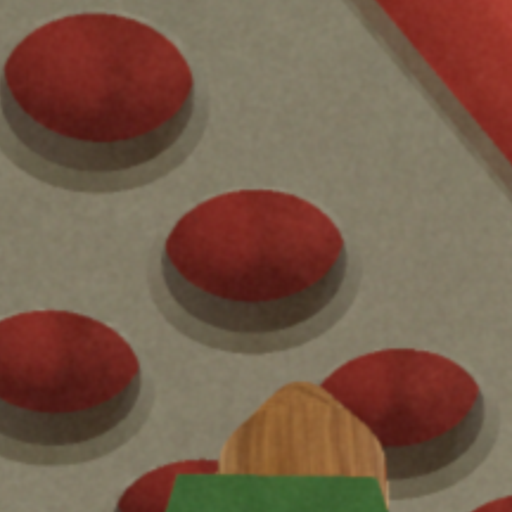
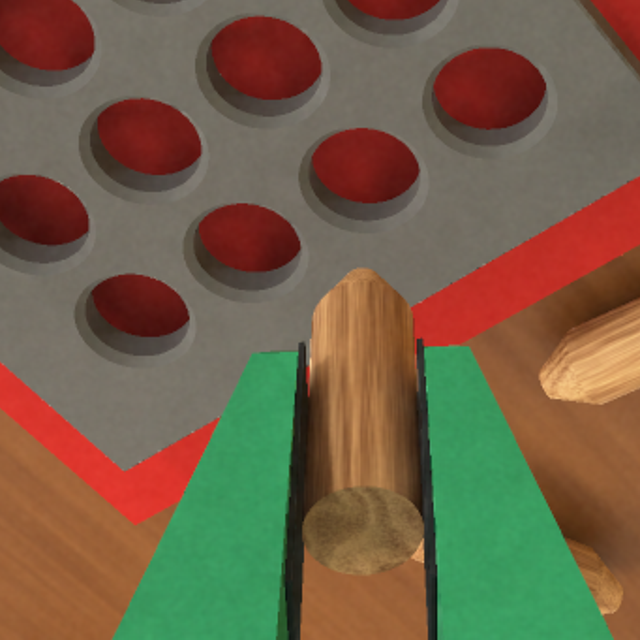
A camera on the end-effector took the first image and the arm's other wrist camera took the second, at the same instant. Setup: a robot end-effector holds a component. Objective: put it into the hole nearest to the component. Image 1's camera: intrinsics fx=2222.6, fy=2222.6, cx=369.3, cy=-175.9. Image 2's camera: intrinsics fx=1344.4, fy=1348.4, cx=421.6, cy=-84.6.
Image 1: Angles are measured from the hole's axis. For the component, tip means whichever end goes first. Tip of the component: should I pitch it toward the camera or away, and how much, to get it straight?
Toward, 5°
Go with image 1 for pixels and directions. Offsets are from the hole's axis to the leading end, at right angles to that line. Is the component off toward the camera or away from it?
toward
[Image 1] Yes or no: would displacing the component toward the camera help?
No
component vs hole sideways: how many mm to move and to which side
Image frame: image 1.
3.2 mm, left
